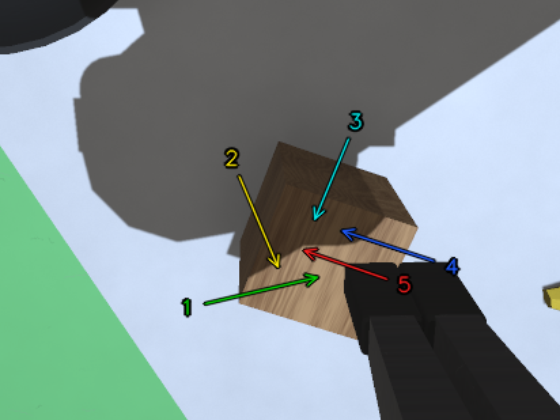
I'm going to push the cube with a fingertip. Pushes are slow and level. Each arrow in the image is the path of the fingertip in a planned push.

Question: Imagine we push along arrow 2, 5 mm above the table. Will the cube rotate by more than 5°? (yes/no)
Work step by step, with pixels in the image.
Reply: The push goes from [239, 176] to [277, 266].
In the image, it goes mostly down.
The center of mass is at [318, 235]. Projected to the push's height, it's at [313, 214].
The push's line passes left of the center of mass.
Pushing down, left of the center of mass, turns it counterclockwise.
Answer: yes
